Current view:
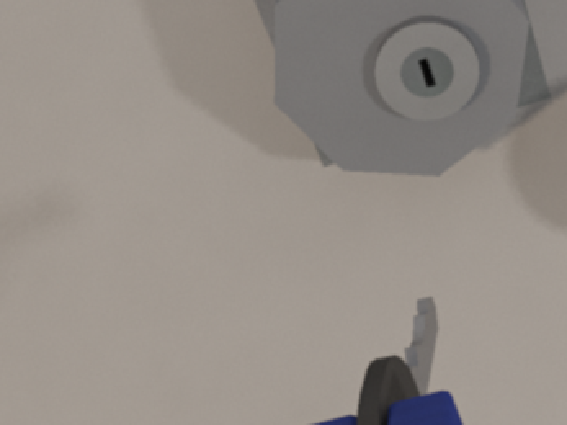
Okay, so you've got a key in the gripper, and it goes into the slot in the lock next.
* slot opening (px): (427, 72)
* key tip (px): (428, 302)
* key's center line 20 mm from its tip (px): (415, 372)
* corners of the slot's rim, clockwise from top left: (417, 60), (427, 57), (436, 84), (427, 87)
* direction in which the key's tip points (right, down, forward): [0.13, -0.48, 0.87]
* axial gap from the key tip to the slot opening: 90.1 mm
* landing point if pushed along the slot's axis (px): (414, 92)
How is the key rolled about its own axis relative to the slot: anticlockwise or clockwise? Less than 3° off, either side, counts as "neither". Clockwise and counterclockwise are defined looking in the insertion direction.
neither
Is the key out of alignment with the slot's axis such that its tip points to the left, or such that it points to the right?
right
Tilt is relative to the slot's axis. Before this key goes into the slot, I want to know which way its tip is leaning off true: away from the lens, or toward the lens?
Away from the lens
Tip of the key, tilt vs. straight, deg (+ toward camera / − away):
-3°
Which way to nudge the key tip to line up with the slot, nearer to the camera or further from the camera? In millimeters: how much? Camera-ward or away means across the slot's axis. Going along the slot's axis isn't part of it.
nearer, 4.8 mm
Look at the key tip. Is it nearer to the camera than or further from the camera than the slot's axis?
further
